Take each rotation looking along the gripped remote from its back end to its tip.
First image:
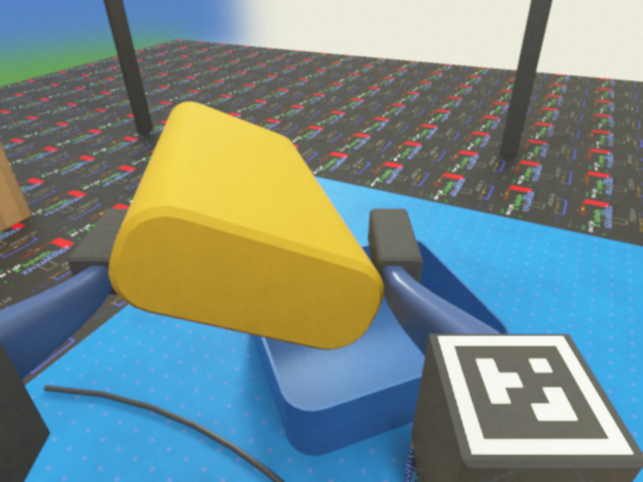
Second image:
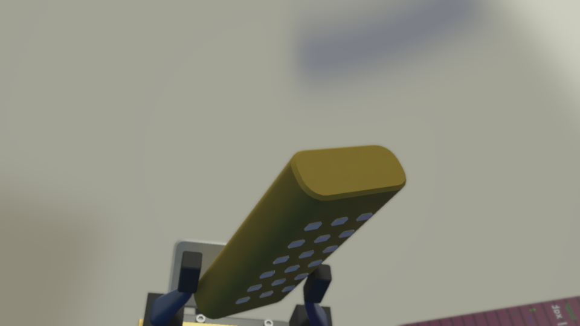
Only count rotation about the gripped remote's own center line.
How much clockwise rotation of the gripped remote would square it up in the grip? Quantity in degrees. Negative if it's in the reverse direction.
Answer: -24
